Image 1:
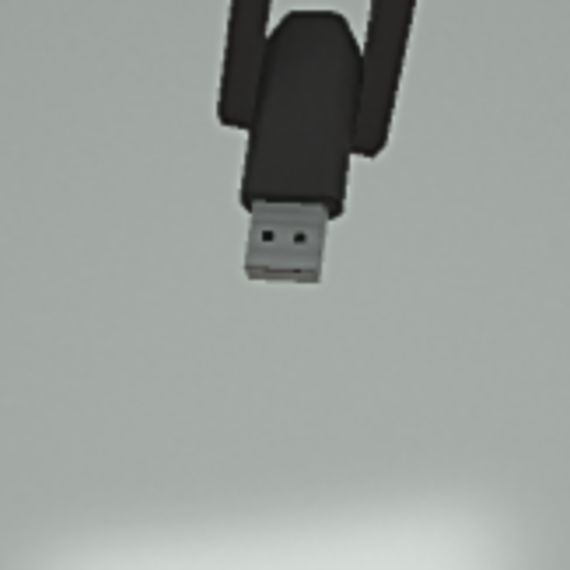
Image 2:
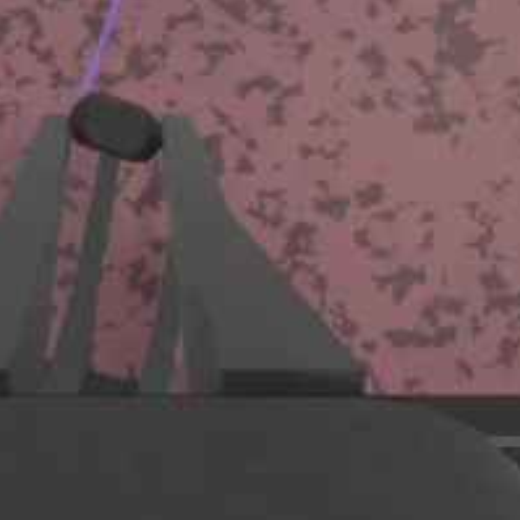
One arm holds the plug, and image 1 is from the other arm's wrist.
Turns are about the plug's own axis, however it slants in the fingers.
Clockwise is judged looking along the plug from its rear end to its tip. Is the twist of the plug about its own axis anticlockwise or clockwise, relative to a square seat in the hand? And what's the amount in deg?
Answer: 19° clockwise

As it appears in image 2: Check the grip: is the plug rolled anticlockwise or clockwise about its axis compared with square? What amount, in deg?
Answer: 19° clockwise

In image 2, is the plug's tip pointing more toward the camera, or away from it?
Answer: away

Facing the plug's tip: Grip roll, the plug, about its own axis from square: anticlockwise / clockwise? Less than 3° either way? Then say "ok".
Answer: anticlockwise

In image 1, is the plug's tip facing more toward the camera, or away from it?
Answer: toward

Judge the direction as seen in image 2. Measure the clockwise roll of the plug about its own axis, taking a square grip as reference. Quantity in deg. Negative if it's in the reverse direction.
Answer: +19
